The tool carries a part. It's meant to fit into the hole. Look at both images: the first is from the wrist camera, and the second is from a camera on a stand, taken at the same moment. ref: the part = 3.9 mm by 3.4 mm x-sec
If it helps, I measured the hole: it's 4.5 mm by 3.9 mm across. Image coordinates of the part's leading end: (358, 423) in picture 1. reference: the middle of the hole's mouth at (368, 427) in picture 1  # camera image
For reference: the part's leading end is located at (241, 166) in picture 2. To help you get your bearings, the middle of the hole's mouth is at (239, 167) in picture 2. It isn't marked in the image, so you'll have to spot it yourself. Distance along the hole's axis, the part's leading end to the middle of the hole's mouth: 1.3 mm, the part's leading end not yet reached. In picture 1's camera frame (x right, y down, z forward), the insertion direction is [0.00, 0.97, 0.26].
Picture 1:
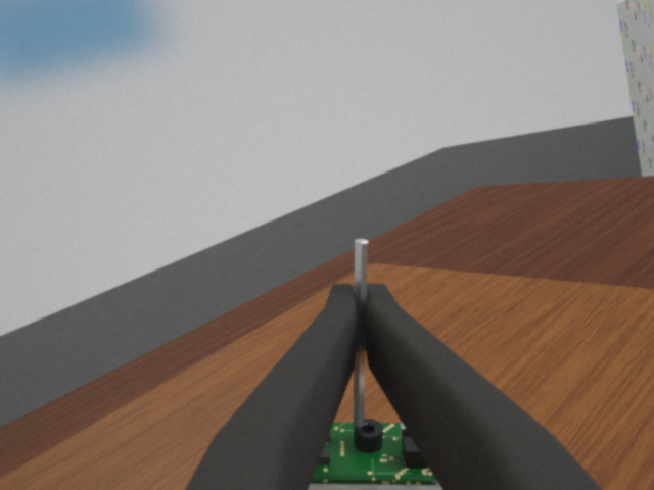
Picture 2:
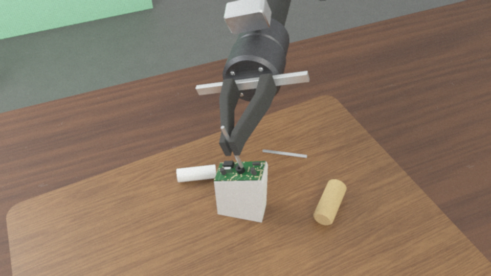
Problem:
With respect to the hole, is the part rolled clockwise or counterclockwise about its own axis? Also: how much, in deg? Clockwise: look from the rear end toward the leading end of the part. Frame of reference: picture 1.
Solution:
Hard to tell from this view: probably between 20.0 degrees clockwise and 10.0 degrees counterclockwise. I'd look again from closer, or from another side.
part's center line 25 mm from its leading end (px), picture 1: (359, 350)
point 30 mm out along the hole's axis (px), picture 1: (370, 338)
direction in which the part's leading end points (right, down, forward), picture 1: [0.00, 0.97, 0.26]
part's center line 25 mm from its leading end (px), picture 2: (233, 150)
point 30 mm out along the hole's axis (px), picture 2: (229, 148)
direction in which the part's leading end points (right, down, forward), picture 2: [0.31, 0.69, 0.65]
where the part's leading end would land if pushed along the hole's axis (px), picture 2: (242, 167)
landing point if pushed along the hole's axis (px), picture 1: (358, 427)
